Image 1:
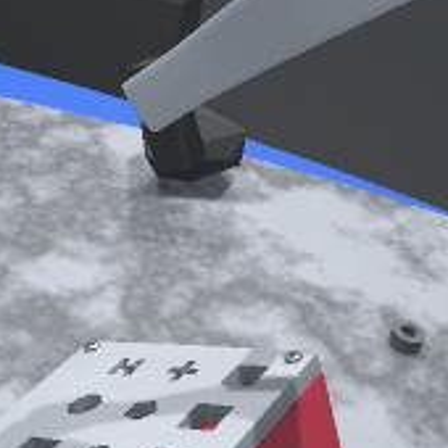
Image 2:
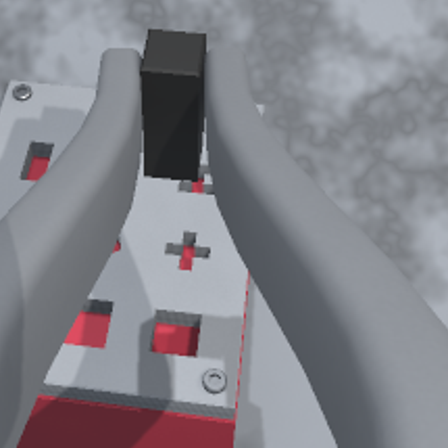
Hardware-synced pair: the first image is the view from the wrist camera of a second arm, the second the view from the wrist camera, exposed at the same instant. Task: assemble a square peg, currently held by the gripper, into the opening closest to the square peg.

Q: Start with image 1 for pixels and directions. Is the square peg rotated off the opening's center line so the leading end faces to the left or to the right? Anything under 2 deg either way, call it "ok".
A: ok

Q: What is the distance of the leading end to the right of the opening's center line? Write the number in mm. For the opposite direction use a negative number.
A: 0.0

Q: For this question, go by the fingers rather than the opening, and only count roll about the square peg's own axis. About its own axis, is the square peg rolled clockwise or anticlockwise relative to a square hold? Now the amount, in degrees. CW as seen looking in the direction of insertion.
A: clockwise, 8 deg

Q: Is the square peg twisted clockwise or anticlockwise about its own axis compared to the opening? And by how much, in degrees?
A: 0 deg
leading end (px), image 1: (182, 164)
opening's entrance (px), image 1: (244, 375)
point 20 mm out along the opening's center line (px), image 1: (228, 318)
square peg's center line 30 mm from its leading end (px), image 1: (151, 63)
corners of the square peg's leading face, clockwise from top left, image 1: (160, 171), (178, 160), (204, 157), (186, 169)
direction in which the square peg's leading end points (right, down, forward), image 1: [0.29, 0.83, 0.48]
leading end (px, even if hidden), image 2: (174, 160)
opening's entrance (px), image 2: (175, 332)
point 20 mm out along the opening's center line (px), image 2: (175, 290)
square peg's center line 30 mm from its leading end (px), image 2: (173, 52)
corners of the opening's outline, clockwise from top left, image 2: (155, 309), (201, 314), (196, 357), (148, 351)
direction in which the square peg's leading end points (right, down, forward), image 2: [0.01, 0.68, 0.73]
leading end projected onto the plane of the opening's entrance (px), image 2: (175, 332)
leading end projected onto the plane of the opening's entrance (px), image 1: (244, 375)
